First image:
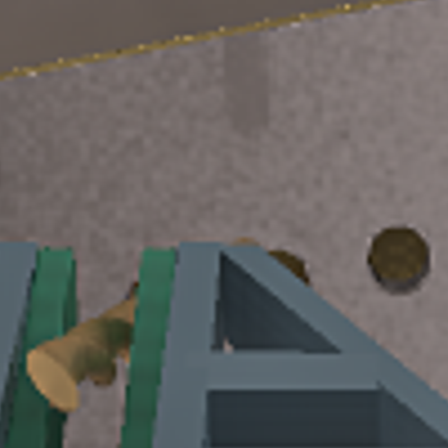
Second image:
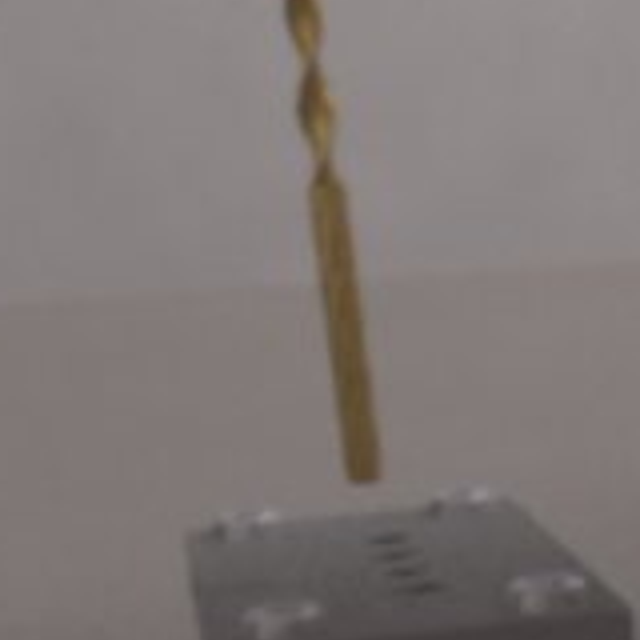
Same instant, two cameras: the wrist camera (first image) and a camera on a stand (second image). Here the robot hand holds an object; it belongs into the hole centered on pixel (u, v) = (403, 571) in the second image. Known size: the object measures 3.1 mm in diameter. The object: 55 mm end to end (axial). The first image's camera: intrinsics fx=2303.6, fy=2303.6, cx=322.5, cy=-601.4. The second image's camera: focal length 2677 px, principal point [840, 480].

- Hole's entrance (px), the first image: [277, 283]
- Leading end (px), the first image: [245, 262]
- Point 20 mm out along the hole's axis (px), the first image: [267, 327]
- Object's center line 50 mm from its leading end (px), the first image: [77, 365]
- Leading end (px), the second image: [365, 480]
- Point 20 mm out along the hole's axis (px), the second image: [383, 332]
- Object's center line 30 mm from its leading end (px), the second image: [317, 115]
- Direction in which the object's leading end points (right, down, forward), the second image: [0.08, 0.96, 0.26]
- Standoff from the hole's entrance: 8.1 mm
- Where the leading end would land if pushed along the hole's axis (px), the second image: [374, 577]
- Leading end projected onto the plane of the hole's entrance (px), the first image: [250, 247]
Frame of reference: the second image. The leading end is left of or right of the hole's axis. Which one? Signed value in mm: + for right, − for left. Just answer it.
-2.5
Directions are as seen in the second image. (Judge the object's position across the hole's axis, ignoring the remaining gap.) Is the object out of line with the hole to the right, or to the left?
left
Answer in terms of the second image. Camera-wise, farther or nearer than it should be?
Nearer
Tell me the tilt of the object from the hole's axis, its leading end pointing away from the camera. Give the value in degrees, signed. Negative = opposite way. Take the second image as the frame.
5.9
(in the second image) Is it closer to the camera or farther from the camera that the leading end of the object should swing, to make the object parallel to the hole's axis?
Closer
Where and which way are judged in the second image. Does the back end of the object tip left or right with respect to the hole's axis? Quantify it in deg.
Left, 2.4 degrees
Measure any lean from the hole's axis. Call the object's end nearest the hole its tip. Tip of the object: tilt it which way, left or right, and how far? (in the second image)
2.4° to the left
